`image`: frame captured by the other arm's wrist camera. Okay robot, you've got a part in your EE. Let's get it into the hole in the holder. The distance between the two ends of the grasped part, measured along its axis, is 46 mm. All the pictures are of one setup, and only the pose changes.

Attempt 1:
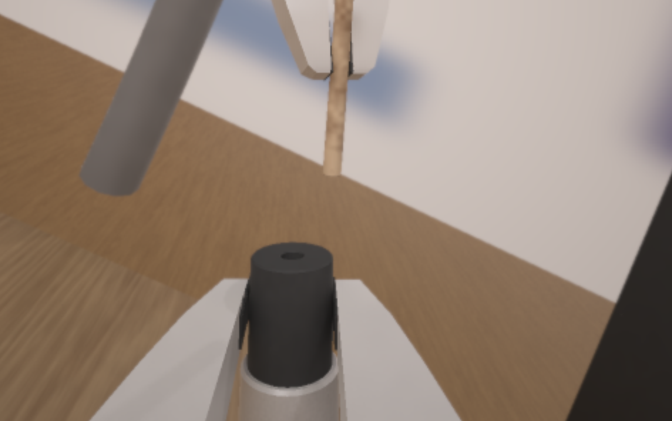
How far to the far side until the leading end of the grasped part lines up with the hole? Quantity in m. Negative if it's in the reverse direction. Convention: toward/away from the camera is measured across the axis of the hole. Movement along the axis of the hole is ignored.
-0.0023

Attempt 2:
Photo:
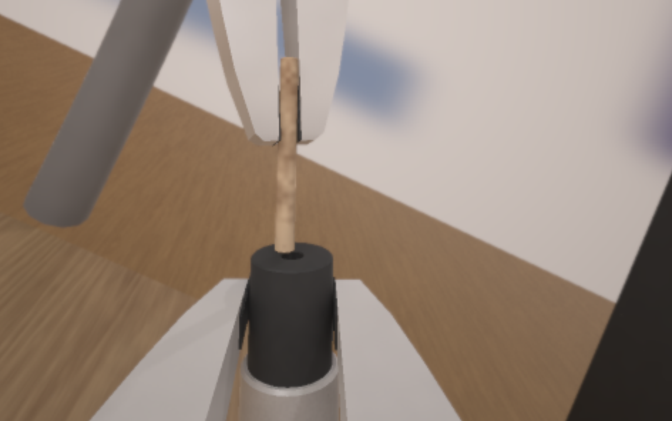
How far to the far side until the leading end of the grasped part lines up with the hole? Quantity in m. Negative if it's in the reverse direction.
0.0012

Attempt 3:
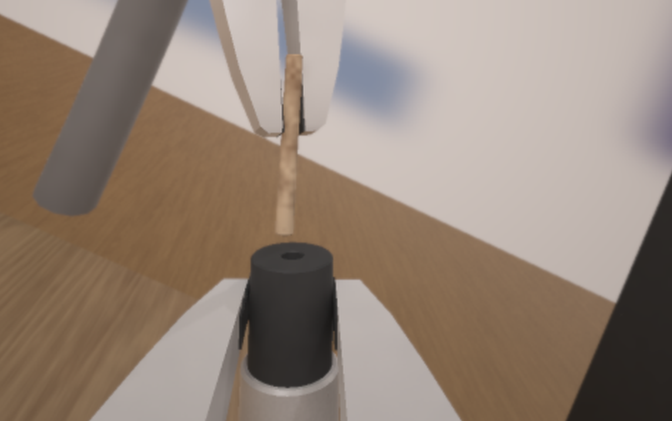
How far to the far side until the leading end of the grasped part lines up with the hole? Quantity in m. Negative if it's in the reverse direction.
-0.0072

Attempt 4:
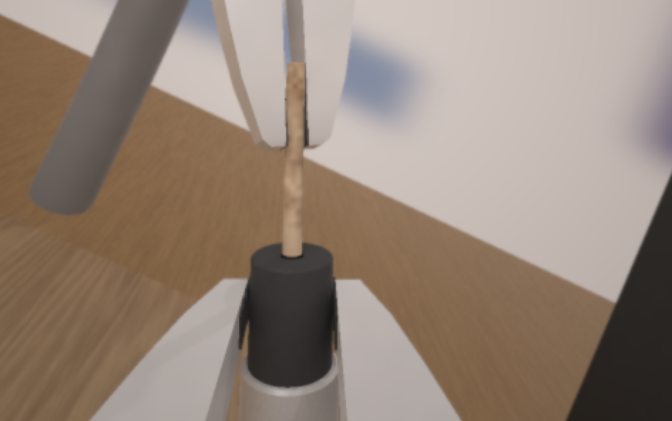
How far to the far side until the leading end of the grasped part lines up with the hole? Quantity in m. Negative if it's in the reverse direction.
0.0000

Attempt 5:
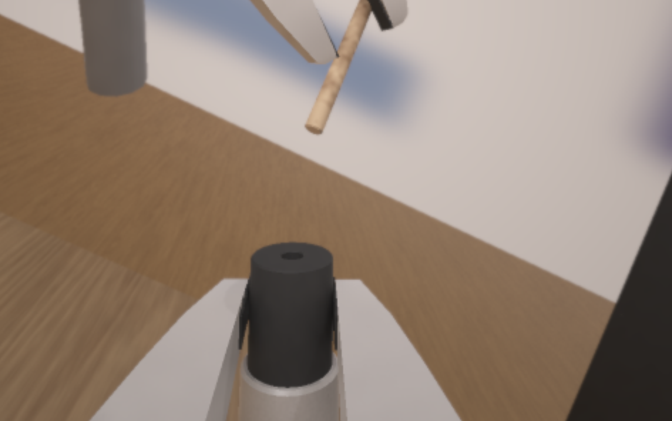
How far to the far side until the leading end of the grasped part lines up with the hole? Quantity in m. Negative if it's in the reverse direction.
0.0030

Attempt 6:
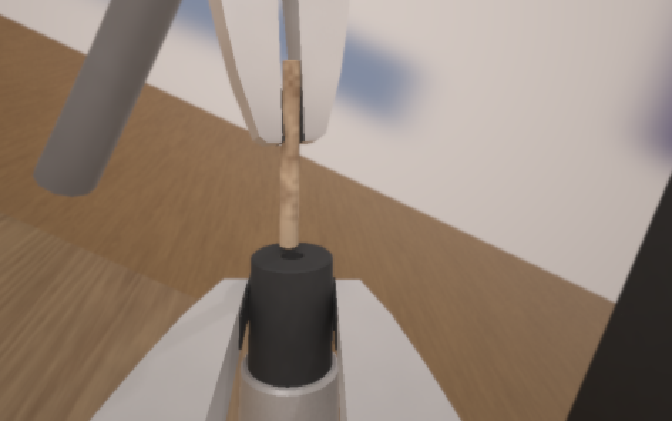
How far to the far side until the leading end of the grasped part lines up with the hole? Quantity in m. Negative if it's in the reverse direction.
-0.0037

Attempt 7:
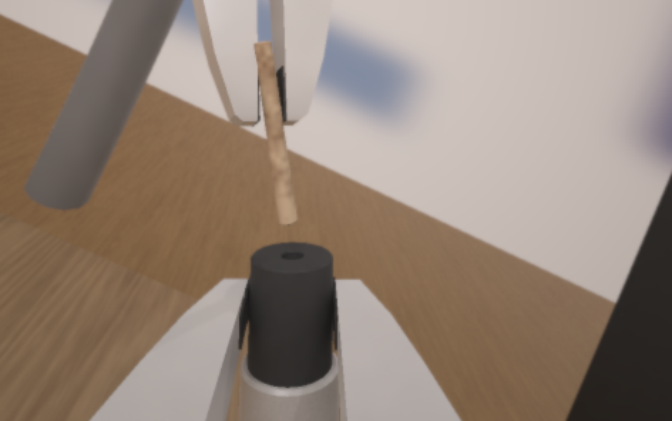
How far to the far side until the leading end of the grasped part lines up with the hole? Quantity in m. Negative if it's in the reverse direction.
-0.0041

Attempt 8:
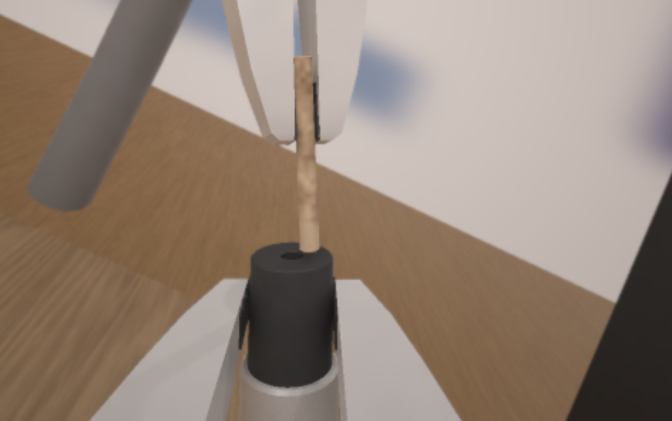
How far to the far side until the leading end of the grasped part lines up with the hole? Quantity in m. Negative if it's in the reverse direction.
0.0015
